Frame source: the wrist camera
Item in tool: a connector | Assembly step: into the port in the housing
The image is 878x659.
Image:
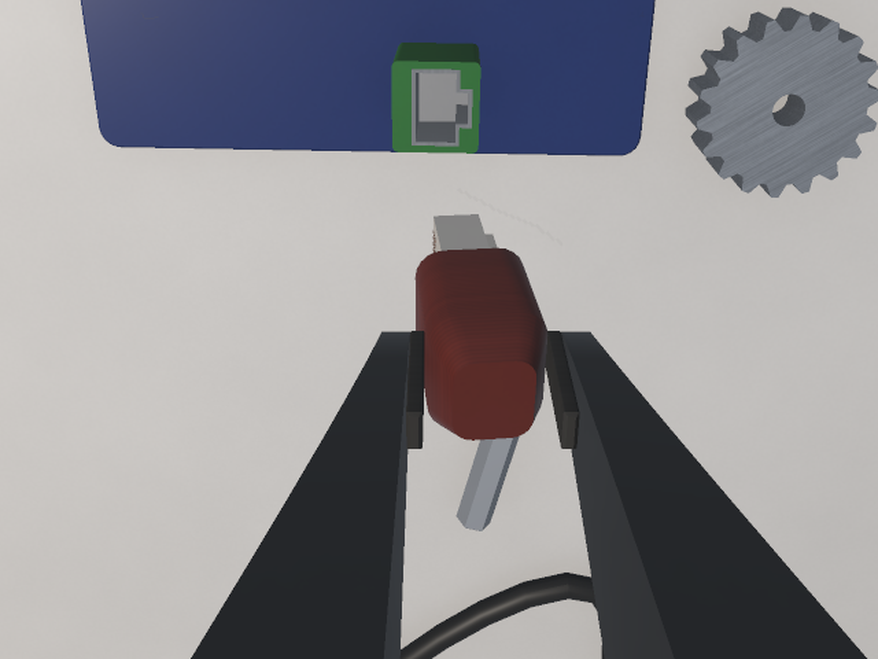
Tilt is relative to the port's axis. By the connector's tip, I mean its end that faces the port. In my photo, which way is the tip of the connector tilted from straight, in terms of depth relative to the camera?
Toward the camera
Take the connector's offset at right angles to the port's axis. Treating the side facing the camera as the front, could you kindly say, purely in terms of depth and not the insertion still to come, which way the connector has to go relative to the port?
Toward the front
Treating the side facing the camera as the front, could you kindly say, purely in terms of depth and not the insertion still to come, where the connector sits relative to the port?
Behind it
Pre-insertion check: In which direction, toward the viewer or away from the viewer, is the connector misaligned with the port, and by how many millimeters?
Away from the viewer, 13 mm
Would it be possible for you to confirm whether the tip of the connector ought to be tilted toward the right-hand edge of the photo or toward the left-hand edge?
It ought to be tilted toward the right-hand edge.
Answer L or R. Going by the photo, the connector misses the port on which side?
R
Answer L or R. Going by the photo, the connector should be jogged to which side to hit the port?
L
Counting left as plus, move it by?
4 mm
